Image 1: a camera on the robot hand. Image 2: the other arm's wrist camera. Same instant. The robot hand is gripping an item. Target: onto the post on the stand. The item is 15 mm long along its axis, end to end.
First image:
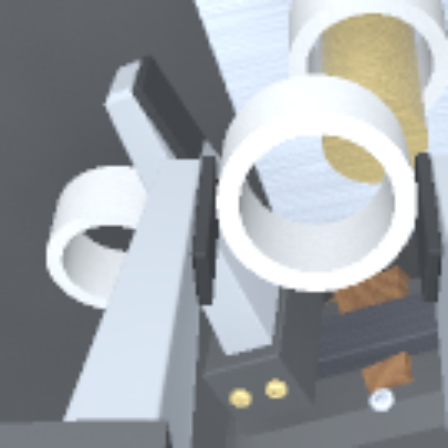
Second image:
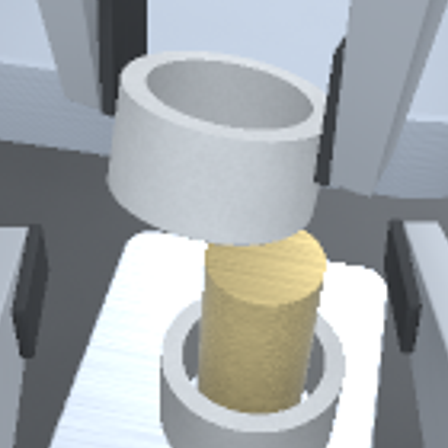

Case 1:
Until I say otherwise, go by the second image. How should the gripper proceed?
Swing the item's back end 6° left and 14° to the near side, pivoting on its leading end. Move the item 8.8 mm right and 5.6 mm to the near side. Then push it straight on.
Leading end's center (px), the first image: [315, 161]
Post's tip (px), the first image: [375, 143]
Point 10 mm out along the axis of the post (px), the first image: [378, 183]
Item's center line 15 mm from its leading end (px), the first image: [317, 204]
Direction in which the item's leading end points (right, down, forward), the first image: [-0.03, -0.45, 0.89]
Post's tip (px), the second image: [265, 259]
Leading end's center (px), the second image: [210, 191]
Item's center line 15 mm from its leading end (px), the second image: [229, 95]
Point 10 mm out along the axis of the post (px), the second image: [271, 208]
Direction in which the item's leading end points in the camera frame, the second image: [-0.17, 0.84, 0.51]
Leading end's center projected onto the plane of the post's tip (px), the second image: [208, 227]
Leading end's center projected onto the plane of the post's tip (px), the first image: [314, 133]
